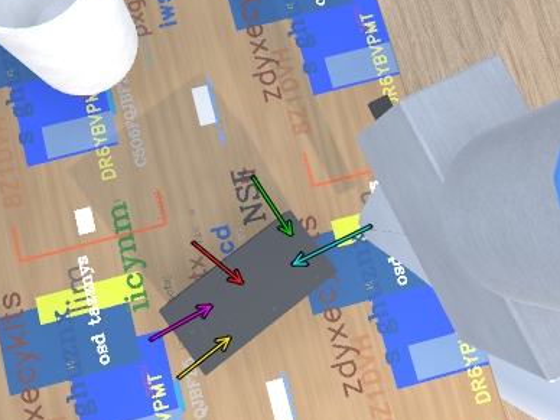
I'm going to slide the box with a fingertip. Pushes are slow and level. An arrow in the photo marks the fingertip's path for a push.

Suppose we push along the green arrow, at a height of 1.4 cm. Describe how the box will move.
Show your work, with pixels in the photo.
The push goes from [253, 177] to [290, 234].
In the photo, it goes mostly down.
The center of mass is at [247, 287].
The push's line passes right of the center of mass.
Pushing down, right of the center of mass, turns it clockwise.
Answer: It slides, and turns clockwise by about 25° (seen from above).
